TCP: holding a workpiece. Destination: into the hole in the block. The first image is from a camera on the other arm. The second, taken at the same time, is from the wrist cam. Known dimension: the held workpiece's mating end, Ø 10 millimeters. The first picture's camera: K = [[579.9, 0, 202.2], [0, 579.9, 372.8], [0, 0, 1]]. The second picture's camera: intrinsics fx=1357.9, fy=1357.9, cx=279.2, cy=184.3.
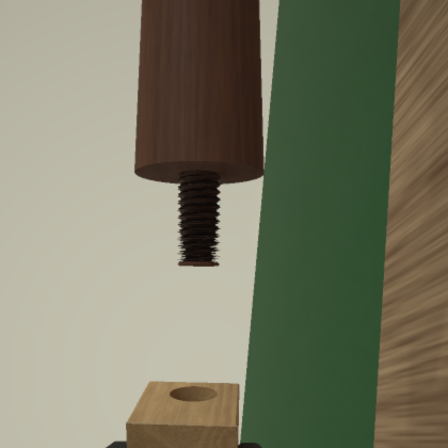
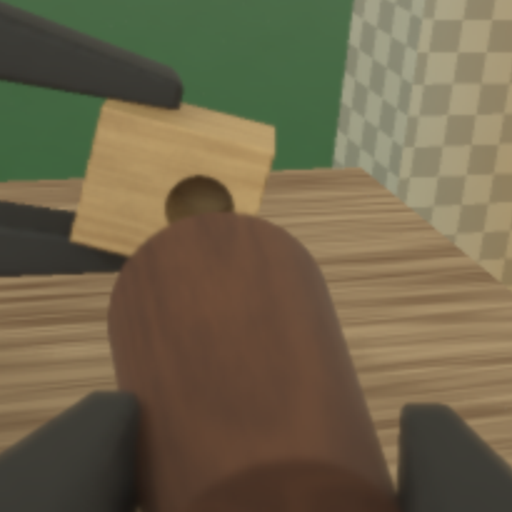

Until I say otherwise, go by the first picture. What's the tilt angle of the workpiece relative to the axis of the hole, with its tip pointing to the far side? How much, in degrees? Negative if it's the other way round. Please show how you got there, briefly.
If it were straight, the workpiece would be seen about 84° from end-on
It's seen about 92° from end-on
Its back end leans 92 - 84 = 8° to the far side, so its tip points to the near side
=> -8
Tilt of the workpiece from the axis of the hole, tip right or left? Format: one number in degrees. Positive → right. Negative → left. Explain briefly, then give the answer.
Tip at (198, 265)
50 mm back along its center line: (200, 31)
If it were straight, that would be at (198, 20)
The difference has a component of 2.1 px right
At about 4.73 px/mm, that's 2.1 / 4.73 = 0.4 mm
Its back end leans asin(0.4 / 50) = 0° that way
=> 0
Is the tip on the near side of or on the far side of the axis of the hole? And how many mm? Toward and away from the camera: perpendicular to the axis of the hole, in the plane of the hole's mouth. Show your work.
The first picture: tip at (198, 265), hole at (193, 393)
The second picture: tip at (207, 271), hole at (199, 209)
Let g be the gap along the axis, d the offset away from the first picture's camera, and s the offset to the right in the first picture
s ≈ 1.2 mm
In the first picture it looks 29.4 mm out along the axis: 0.95 g + 0.32 d = 29.4
In the second picture it looks 3.1 mm across the axis (right is positive): 1.0 d + 0.05 s = 3.1
Solving: g = 29.9 mm, d = 3.0 mm
=> Far side, 3.0 mm
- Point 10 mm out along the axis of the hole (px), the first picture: (193, 353)
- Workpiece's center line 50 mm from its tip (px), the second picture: (244, 414)
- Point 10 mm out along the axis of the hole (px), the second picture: (196, 224)
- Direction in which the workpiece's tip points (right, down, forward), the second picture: [-0.13, -0.25, 0.96]
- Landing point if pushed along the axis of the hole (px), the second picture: (216, 219)
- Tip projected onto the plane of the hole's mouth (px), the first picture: (198, 389)
